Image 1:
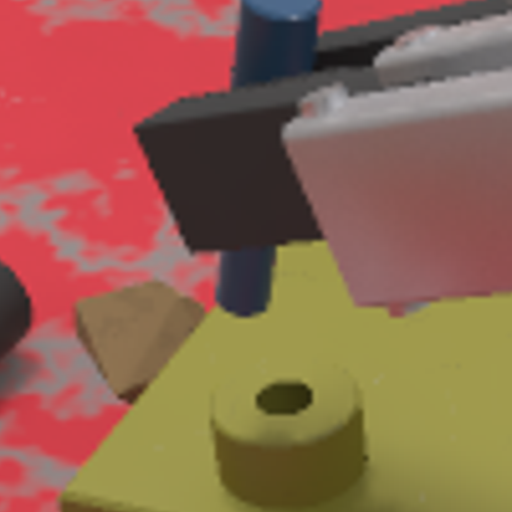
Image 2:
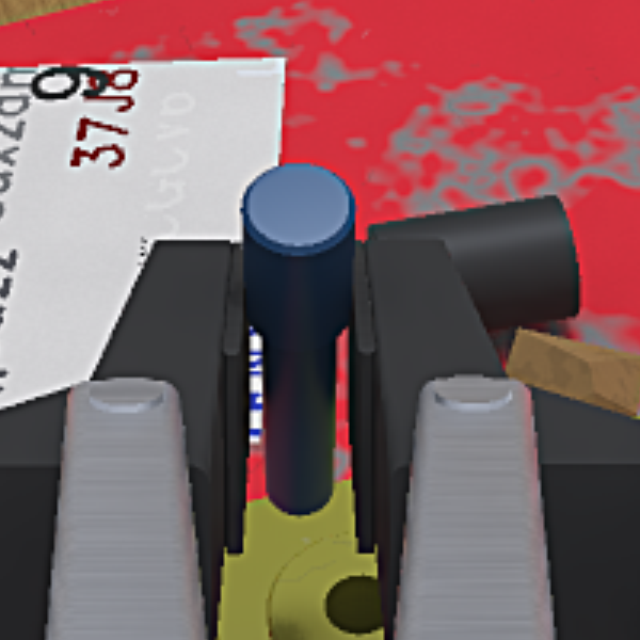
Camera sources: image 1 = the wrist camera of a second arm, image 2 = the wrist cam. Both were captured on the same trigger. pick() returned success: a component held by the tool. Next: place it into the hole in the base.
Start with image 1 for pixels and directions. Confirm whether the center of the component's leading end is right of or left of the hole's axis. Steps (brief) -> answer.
Leading end at (241, 304), hole at (284, 398)
Gap along the axis ≈ 16.7 mm
Pushed straight in, it lands at (257, 417)
Its miss has a component of 29.5 px left
Scale that way ≈ 8.51 px/mm
Offset = 29.5 / 8.51 = 3.5 mm
=> Left

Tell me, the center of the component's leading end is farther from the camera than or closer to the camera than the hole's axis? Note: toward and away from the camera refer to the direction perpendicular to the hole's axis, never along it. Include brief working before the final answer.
Image 1: leading end at (241, 304), hole at (284, 398)
Image 2: leading end at (299, 488), hole at (360, 604)
Let g be the gap along the axis, d the offset away from image 1's camera, and s the offset to the right in image 1
s ≈ -3.5 mm
In image 1 it looks 11.4 mm out along the axis: 0.79 g + 0.61 d = 11.4
In image 2 it looks -4.6 mm across the axis (right is positive): 0.76 d + 0.65 s = -4.6
Solving: g = 16.8 mm, d = -3.1 mm
=> Closer

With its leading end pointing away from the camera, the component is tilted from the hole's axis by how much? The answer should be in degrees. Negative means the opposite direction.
5

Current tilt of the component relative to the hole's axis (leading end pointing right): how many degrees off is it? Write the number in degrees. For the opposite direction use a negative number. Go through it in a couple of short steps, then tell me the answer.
Leading end at (241, 304)
30 mm back along its center line: (269, 93)
If it were straight, that would be at (211, 80)
The difference has a component of 55.6 px right
At about 9.41 px/mm, that's 55.6 / 9.41 = 5.9 mm
Its back end leans asin(5.9 / 30) = 11° that way, so its leading end points left
=> -11
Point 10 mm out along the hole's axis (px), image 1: (276, 331)
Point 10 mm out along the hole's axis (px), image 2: (354, 537)
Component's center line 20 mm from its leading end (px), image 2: (299, 371)
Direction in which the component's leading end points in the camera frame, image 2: [0.01, 0.63, 0.78]
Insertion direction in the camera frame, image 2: [0.07, 0.78, 0.63]
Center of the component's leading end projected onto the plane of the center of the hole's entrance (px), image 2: (311, 602)

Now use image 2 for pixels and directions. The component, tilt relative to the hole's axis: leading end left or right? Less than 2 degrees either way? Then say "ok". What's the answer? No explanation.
Left

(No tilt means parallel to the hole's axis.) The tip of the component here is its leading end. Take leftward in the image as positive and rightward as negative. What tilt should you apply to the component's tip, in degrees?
-3°
